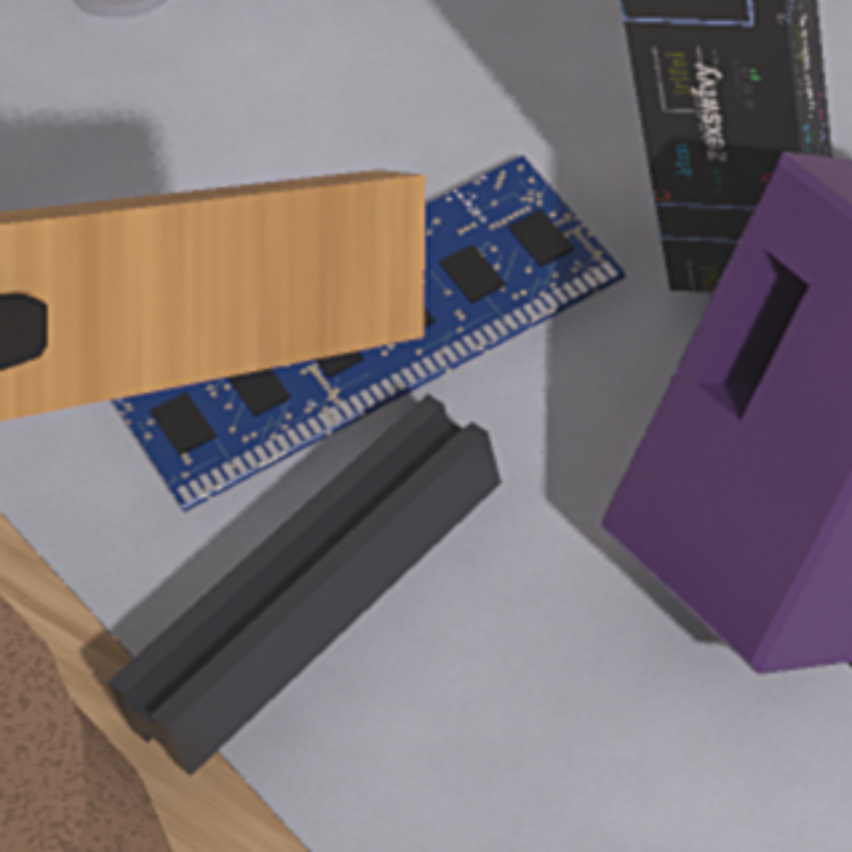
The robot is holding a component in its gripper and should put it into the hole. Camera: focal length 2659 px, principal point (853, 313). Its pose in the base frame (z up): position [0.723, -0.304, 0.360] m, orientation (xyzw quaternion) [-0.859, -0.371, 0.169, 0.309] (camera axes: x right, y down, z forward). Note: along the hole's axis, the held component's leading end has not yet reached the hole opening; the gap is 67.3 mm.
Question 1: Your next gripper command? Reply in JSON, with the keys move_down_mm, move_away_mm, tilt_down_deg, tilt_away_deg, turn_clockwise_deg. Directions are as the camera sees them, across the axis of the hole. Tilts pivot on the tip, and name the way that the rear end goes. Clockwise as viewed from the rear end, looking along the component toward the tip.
{"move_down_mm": 9.5, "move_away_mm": -2.6, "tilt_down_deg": -8, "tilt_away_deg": 7, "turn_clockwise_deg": 25}

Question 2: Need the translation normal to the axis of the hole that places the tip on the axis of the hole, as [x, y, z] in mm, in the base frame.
[7.0, -4.5, -5.3]

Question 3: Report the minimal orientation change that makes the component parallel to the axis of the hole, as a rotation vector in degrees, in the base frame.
[-3, -7, -8]

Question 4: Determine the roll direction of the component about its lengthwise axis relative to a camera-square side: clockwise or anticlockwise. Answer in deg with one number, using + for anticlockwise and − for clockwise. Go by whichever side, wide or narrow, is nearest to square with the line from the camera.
-13
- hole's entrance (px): (752, 334)
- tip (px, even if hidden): (407, 252)
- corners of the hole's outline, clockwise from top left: (763, 247), (810, 285), (740, 421), (696, 383)
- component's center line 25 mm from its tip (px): (273, 273)
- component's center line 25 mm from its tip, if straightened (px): (254, 244)
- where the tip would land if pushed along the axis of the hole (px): (741, 270)
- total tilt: 11°
